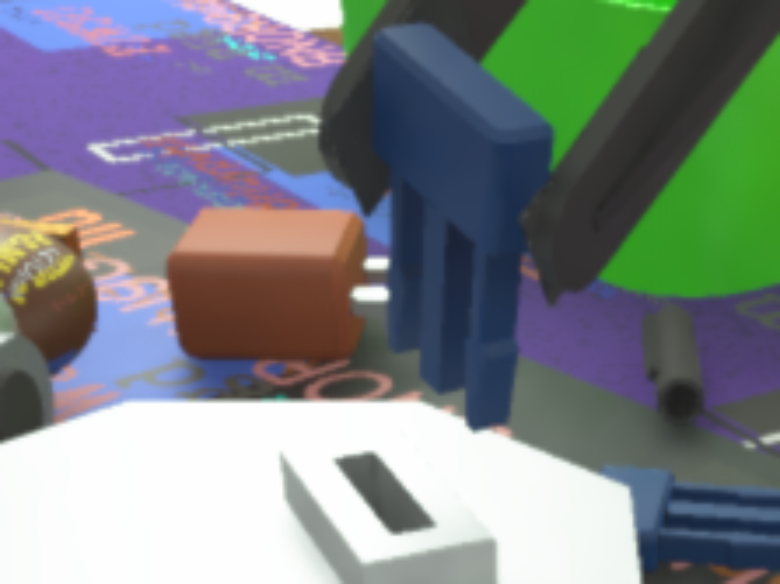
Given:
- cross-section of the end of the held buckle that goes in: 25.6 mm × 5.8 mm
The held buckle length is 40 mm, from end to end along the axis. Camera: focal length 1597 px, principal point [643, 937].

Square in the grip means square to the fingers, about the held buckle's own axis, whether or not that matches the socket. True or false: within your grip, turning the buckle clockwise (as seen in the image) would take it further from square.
True
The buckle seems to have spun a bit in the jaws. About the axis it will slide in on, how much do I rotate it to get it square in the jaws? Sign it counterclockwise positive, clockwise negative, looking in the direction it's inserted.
21°
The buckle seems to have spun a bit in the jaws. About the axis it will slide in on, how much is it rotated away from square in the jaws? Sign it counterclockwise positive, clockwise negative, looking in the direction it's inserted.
-21°
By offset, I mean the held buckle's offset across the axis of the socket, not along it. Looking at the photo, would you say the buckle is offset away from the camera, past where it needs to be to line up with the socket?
Yes
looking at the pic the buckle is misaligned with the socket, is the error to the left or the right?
to the right
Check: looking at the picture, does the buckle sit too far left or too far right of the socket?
Too far right
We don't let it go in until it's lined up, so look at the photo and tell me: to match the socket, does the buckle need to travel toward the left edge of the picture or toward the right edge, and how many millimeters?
Toward the left edge, 10 mm
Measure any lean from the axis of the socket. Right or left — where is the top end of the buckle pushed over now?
It is pushed over to the right.
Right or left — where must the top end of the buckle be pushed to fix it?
It must be pushed to the left.
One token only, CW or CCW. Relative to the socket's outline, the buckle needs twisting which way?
CW
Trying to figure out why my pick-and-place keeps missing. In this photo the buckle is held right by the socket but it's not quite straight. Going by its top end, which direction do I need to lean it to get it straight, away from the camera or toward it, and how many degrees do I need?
Away from the camera, 11°
